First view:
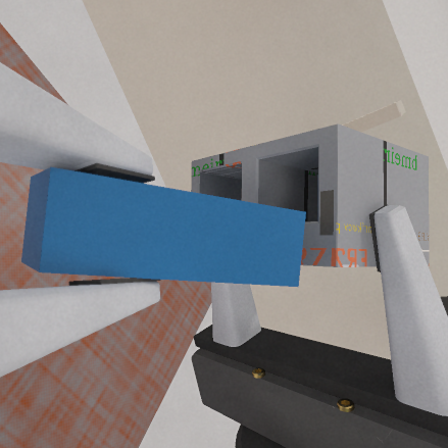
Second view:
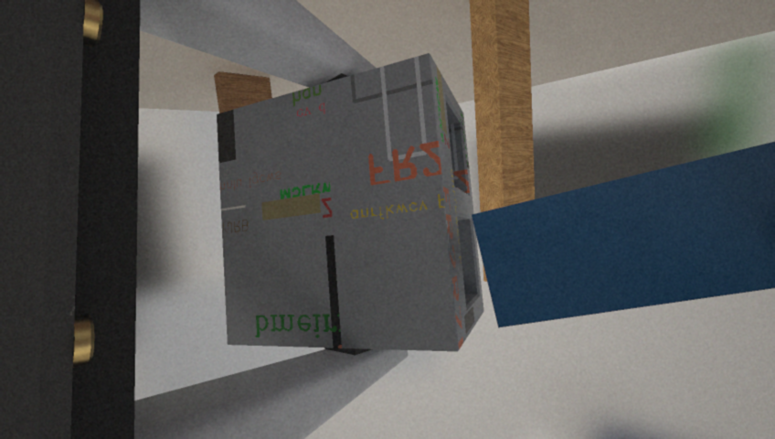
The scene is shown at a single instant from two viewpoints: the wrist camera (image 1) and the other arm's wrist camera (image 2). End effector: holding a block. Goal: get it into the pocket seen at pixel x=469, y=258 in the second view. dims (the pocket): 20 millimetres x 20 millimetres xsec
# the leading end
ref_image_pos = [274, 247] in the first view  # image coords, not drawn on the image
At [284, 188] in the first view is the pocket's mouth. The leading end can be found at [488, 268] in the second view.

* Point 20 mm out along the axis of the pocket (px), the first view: [236, 179]
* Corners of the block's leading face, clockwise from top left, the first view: [254, 212], [306, 212], [298, 287], [247, 277]
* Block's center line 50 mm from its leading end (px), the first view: [103, 227]
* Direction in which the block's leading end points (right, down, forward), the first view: [0.89, 0.10, 0.45]
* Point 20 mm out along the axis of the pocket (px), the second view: [560, 252]
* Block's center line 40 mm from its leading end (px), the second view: [743, 219]
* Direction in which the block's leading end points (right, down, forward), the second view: [-0.93, 0.24, 0.30]
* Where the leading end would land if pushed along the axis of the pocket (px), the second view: [456, 270]
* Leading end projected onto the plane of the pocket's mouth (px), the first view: [288, 247]

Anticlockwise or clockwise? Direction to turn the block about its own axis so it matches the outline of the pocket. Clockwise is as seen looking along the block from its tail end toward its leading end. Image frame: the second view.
Anticlockwise

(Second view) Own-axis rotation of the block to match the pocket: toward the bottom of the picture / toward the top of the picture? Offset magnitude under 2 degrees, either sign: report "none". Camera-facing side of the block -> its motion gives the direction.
Down

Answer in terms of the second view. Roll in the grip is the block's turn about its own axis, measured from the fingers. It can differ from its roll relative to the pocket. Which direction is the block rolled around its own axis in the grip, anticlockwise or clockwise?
Clockwise

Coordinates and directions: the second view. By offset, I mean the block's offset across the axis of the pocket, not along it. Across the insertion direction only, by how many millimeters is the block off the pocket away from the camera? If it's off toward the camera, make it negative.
-16.9 mm

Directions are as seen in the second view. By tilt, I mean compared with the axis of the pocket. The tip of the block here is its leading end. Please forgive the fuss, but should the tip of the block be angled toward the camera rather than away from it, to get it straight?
No

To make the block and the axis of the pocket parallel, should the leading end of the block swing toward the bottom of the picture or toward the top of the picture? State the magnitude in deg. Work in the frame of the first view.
Up, 2 degrees

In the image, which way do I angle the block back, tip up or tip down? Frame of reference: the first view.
Tip up

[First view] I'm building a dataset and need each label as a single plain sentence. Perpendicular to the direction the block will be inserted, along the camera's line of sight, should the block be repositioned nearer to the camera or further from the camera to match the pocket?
It should be repositioned further from the camera.

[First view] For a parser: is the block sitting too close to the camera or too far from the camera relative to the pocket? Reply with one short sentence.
It is too close to the camera.
